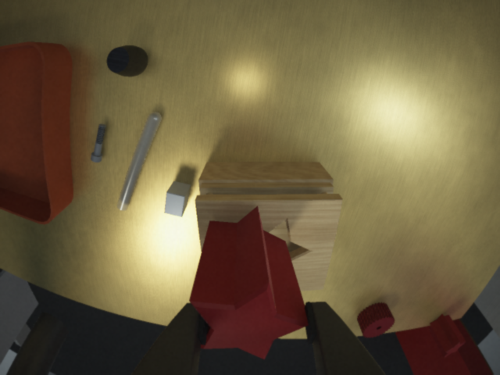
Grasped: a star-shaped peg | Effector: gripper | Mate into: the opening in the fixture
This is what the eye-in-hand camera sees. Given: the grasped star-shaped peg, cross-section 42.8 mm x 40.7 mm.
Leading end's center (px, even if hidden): (244, 240)
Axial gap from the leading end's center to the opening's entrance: 2 mm
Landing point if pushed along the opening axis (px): (244, 238)
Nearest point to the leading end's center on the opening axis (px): (271, 254)
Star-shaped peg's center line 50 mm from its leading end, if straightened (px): (244, 314)

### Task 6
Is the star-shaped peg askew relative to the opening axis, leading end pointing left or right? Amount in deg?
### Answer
Left, 1.3°

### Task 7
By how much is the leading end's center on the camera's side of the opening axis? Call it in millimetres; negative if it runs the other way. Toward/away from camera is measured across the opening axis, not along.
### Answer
11

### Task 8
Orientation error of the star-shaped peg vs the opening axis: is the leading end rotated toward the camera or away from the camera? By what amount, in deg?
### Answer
Away, 6.0°

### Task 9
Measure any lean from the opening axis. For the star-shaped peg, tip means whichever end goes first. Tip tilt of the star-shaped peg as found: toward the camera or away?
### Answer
As found, the tip is tilted 6.0° away from the camera.

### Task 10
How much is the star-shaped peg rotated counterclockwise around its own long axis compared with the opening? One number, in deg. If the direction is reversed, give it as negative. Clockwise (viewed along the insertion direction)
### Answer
0.0
